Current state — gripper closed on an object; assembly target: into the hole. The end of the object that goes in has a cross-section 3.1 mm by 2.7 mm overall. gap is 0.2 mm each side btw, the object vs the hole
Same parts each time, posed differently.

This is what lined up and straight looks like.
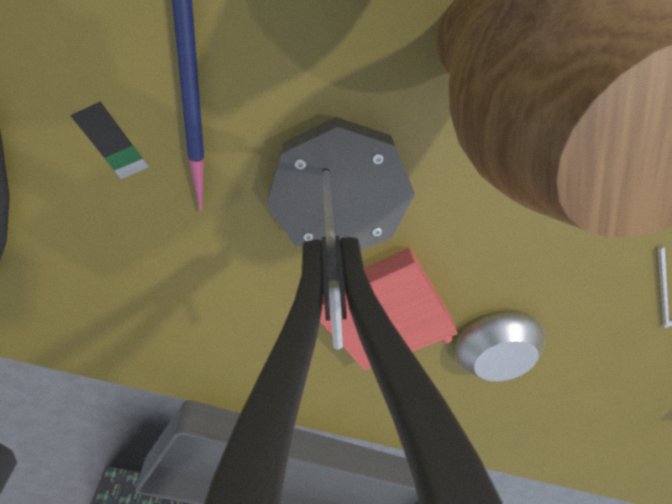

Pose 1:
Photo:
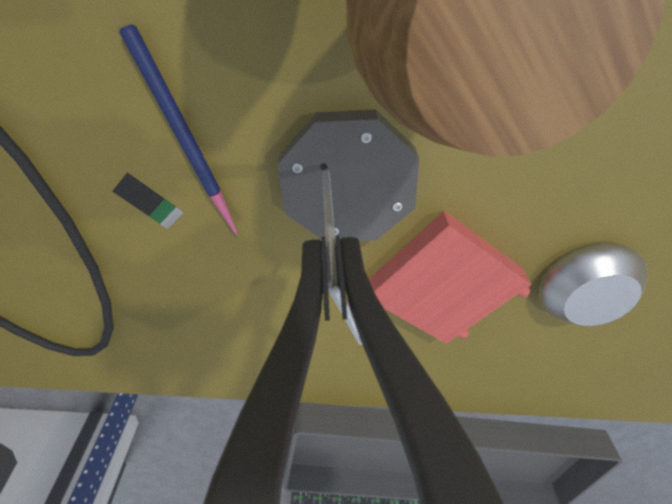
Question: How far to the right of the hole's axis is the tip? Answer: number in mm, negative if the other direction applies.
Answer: 1.1
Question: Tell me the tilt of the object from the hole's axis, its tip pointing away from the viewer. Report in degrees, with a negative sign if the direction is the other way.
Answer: 1.0
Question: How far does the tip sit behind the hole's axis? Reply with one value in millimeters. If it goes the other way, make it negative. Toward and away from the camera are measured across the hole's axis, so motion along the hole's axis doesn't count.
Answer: -0.5
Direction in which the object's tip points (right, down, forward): [-0.05, -0.61, 0.79]

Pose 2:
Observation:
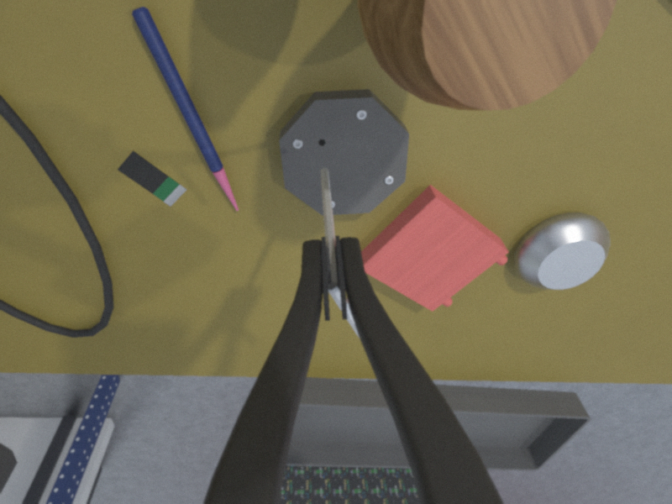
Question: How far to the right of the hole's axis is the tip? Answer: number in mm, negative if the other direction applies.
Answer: 0.1
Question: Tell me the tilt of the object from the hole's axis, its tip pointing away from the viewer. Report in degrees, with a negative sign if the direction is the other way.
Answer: -0.1
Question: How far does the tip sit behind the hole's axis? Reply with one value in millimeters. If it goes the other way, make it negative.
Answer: 0.0
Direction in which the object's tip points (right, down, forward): [-0.06, -0.63, 0.78]

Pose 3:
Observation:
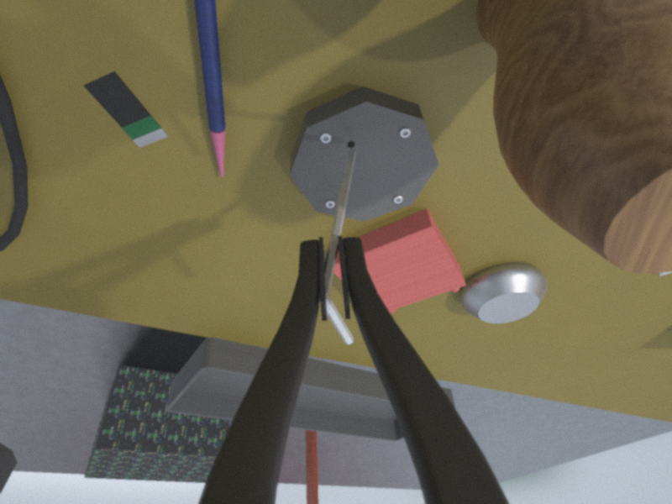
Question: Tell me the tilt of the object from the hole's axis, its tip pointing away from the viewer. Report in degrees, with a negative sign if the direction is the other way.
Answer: 2.4
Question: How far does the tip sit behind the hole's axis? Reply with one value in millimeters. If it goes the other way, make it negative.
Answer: -1.3
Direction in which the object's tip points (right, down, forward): [0.15, -0.75, 0.64]

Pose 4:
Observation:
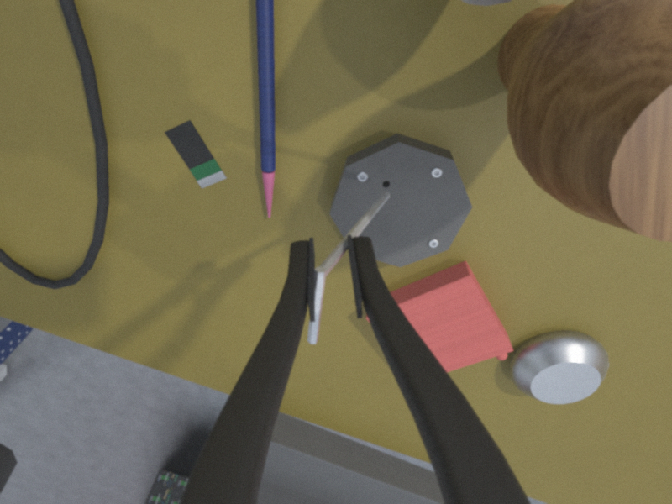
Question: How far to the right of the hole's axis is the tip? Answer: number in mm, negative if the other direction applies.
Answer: 0.0
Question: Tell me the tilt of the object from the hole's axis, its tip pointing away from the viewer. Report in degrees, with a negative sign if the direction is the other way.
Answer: 9.1
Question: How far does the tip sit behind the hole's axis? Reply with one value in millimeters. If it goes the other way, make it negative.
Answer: -1.0
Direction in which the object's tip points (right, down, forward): [0.37, -0.43, 0.82]

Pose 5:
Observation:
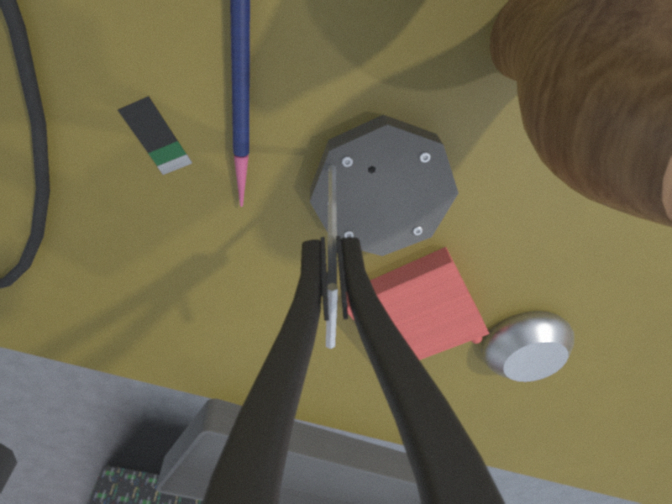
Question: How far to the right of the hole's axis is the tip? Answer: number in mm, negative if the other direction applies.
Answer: -14.9
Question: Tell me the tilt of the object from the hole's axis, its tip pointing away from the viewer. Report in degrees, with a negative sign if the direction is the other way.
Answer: -2.4
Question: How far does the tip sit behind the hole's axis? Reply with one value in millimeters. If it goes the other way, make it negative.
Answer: -4.3
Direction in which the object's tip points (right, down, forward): [-0.01, -0.65, 0.76]

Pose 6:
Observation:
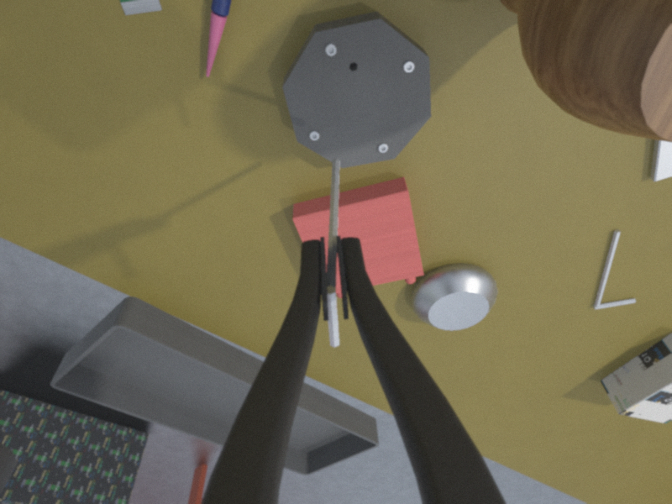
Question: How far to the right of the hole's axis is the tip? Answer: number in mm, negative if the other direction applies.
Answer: -10.7
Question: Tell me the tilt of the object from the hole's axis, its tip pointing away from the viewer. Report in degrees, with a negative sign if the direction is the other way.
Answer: -1.3
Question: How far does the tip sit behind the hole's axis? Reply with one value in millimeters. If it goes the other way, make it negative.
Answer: 26.3
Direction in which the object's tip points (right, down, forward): [0.02, -0.69, 0.72]

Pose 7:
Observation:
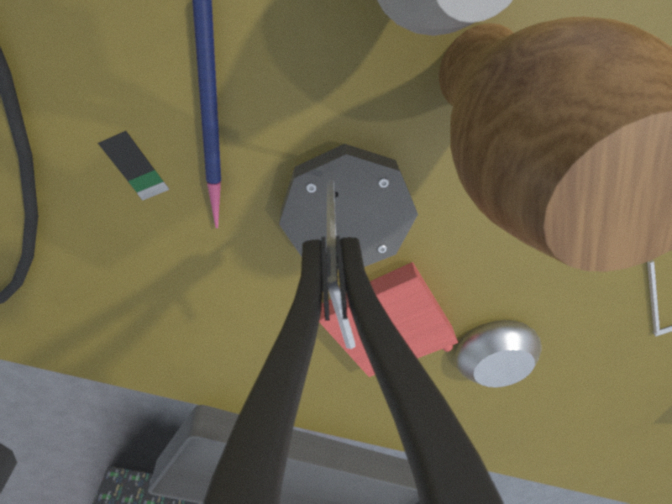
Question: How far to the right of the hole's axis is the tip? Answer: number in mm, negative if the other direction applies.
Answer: -1.4
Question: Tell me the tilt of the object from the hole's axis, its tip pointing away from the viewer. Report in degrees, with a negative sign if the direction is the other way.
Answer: 5.0
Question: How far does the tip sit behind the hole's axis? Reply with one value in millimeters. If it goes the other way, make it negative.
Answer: -9.2
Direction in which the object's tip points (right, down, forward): [-0.02, -0.54, 0.84]
